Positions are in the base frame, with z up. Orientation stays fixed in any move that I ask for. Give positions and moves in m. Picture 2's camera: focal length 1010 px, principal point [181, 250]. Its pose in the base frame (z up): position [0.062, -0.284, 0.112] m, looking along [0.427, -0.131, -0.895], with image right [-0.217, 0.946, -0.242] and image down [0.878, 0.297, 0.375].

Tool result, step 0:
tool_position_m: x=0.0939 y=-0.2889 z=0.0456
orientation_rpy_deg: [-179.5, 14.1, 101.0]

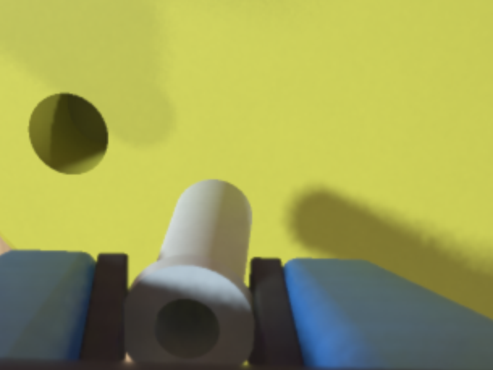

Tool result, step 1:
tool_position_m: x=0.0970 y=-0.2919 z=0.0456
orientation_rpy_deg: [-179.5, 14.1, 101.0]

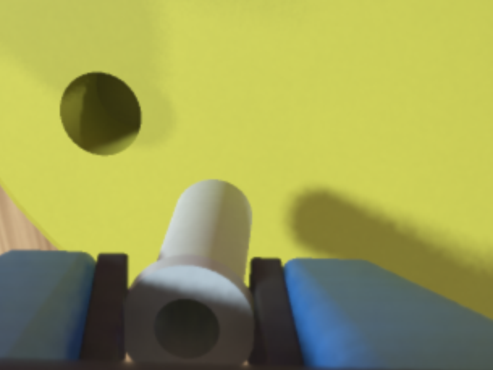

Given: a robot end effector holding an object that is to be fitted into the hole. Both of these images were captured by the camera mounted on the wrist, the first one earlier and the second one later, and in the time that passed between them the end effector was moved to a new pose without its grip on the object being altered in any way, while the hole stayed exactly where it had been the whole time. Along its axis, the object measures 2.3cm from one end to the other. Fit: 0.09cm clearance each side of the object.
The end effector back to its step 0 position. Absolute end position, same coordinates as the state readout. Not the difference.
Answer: x=0.0939 y=-0.2889 z=0.0456
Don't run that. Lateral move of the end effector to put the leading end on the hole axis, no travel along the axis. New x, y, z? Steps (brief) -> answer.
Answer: Now at x=0.0970 y=-0.2919 z=0.0456
Move by x=-0.0021 y=-0.0153 z=0.0000
x: 0.0970 - 0.0021 = 0.0949
y: -0.2919 - 0.0153 = -0.3072
z: 0.0456 + 0.0000 = 0.0456
Final answer: x=0.0949 y=-0.3072 z=0.0456
